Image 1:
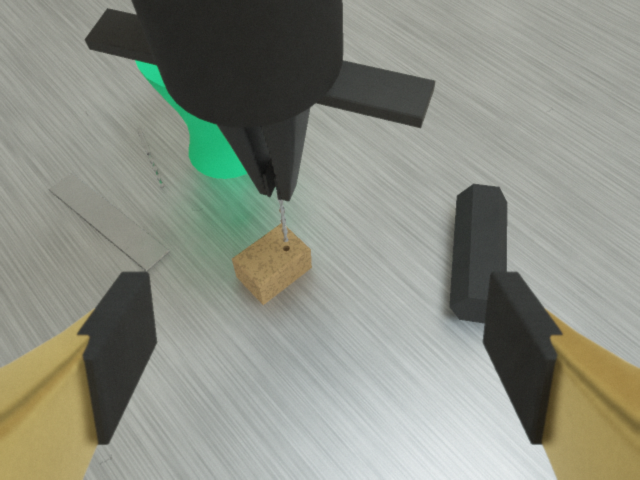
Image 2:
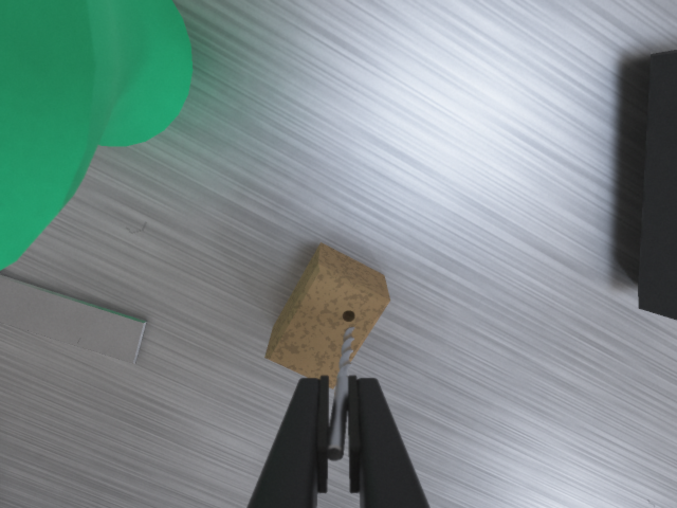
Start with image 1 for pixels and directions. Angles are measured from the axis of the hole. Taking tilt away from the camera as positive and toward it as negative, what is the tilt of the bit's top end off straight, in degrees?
+8°
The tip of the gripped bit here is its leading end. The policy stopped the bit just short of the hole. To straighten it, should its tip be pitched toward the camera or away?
Its tip should be pitched away from the camera.
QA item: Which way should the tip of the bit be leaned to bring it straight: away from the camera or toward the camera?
The tip should be leaned 8° away from the camera.
